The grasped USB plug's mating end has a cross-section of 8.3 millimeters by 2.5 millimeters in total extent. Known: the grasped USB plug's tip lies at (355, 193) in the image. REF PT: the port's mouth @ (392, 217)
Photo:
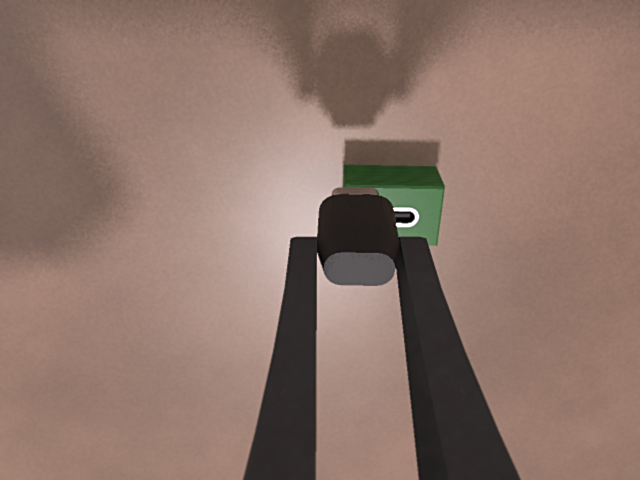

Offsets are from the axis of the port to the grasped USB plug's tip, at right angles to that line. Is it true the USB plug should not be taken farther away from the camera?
No
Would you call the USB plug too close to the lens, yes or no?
Yes
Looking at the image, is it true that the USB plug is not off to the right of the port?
Yes
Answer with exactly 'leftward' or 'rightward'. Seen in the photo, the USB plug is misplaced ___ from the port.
leftward
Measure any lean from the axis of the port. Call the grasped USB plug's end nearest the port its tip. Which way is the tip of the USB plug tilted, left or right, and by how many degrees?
Right, 2 degrees
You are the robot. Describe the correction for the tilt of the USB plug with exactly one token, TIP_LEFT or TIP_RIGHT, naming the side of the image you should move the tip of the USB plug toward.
TIP_LEFT
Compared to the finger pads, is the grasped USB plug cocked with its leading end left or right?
right
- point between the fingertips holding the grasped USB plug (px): (357, 249)
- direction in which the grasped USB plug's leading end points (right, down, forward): [0.03, -0.49, 0.87]
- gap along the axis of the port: 5 mm
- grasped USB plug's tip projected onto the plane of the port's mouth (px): (353, 182)
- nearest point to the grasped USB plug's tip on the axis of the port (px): (395, 229)
